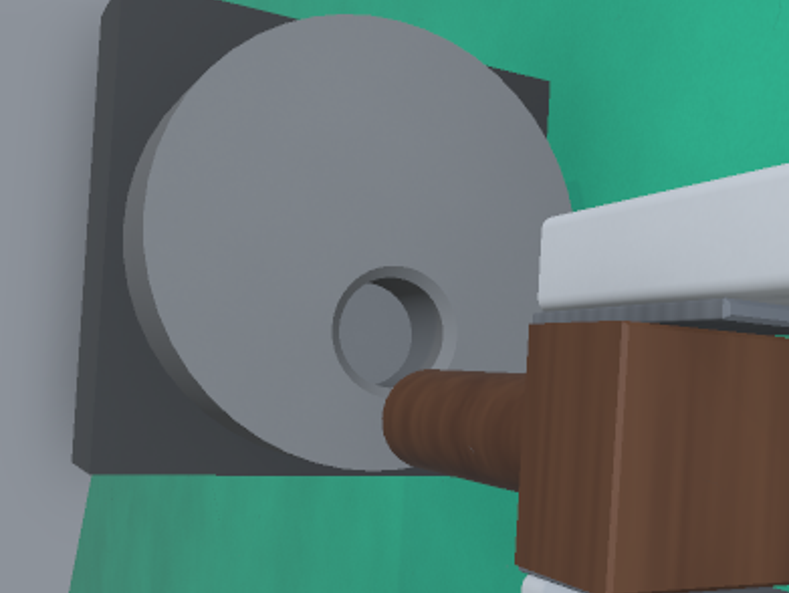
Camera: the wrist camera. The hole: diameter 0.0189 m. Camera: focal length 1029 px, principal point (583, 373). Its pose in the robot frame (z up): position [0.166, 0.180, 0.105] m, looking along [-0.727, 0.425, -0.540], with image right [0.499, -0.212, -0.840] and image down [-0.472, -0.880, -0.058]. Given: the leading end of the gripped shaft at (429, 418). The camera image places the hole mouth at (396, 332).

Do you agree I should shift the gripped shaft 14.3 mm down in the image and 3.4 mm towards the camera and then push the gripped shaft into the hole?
No. That move goes the wrong way. Move the gripped shaft 14.3 mm up in the image and 3.4 mm towards the camera. Then push it straight in.
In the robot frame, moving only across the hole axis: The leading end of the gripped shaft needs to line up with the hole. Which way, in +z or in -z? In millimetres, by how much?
+z, 3.8 mm
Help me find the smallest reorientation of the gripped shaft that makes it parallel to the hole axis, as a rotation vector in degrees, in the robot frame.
[0, 0, 1]
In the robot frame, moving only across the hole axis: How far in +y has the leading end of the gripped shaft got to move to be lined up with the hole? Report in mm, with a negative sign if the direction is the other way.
12.5
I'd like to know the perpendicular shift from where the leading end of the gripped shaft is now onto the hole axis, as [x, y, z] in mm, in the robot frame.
[6.9, 12.5, 3.8]
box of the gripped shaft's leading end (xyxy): [381, 369, 473, 468]
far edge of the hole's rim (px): (447, 335)
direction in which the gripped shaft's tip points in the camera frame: [-0.54, -0.02, 0.84]
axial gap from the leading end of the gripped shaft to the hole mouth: 6.8 mm
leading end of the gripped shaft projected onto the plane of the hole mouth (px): (412, 417)
